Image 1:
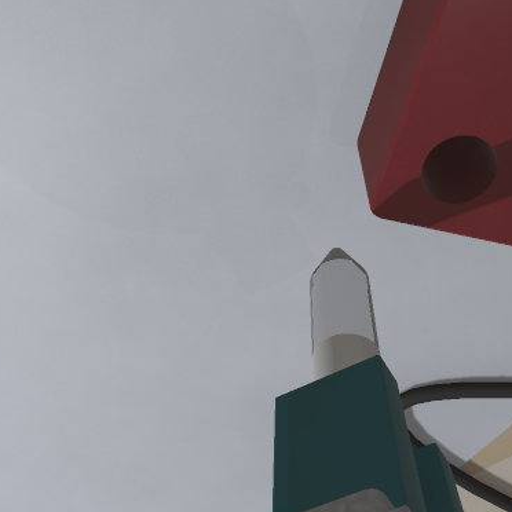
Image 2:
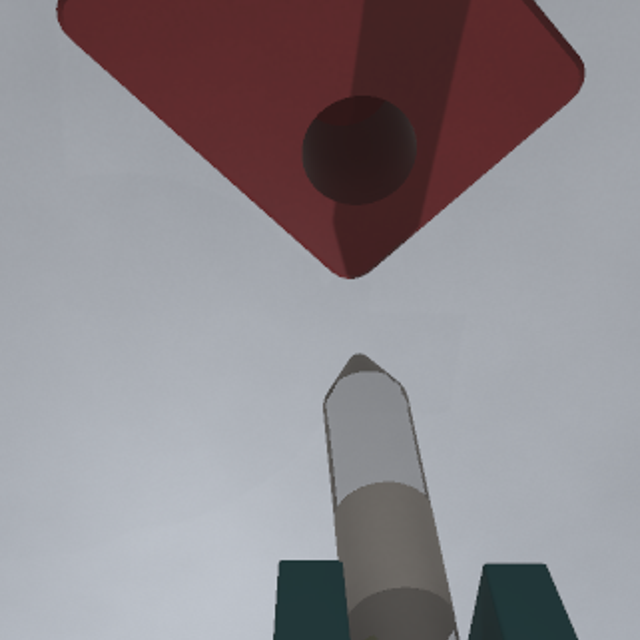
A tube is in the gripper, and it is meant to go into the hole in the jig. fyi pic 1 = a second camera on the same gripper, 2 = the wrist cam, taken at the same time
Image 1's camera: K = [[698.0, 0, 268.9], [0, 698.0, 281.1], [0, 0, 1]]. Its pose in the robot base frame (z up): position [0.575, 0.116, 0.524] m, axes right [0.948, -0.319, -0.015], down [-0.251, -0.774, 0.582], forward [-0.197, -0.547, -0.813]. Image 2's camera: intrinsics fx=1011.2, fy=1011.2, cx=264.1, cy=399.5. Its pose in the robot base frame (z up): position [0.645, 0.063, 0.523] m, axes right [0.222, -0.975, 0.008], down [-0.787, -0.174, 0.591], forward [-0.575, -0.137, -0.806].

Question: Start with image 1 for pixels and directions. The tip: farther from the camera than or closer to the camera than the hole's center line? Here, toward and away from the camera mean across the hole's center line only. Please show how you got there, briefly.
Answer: Image 1: tip at [336, 253], hole at [459, 170]
Image 2: tip at [358, 361], hole at [359, 152]
Let g be the gap along the axis, d the offset away from image 1's camera, and s the offset to the right in image 1
s ≈ -31.4 mm
In image 1 it looks 5.4 mm out along the axis: 0.5 g + 0.85 d + 0.17 s = 5.4
In image 2 it looks -6.9 mm across the axis (right is positive): 0.89 d + 0.45 s = -6.9
Solving: g = 7.7 mm, d = 8.1 mm
So: farther
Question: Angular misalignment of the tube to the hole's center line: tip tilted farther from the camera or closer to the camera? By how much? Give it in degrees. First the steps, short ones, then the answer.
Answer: If it were straight, the tube would be seen about 34° from end-on
It's seen about 34° from end-on
Its back end leans 34 - 34 = 0°
So: 0°
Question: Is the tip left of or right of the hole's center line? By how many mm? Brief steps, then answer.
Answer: Tip at [336, 253], hole at [459, 170]
Gap along the axis ≈ 7.1 mm
Pushed straight in, it lands at [334, 237]
Its miss has a component of 137.5 px left
Scale that way ≈ 4.37 px/mm
Offset = 137.5 / 4.37 = 31.5 mm
So: 31.5 mm left
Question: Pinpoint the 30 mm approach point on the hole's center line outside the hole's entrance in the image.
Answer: [491, 241]
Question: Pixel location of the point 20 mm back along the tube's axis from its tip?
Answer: [341, 306]
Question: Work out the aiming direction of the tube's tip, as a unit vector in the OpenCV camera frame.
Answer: [0.03, -0.59, 0.80]
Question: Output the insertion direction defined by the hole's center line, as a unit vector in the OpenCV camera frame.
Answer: [0.02, -0.58, 0.81]
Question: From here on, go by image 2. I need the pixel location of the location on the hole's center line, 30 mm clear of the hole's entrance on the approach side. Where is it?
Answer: [379, 247]
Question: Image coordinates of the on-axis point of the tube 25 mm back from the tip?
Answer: [374, 463]
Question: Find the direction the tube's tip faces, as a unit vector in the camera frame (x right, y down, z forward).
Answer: [-0.02, -0.61, 0.80]
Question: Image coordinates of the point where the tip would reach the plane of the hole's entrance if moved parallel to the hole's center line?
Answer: [355, 337]
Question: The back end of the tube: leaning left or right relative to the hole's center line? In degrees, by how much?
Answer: 0°
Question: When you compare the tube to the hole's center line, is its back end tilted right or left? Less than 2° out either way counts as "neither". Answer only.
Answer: neither
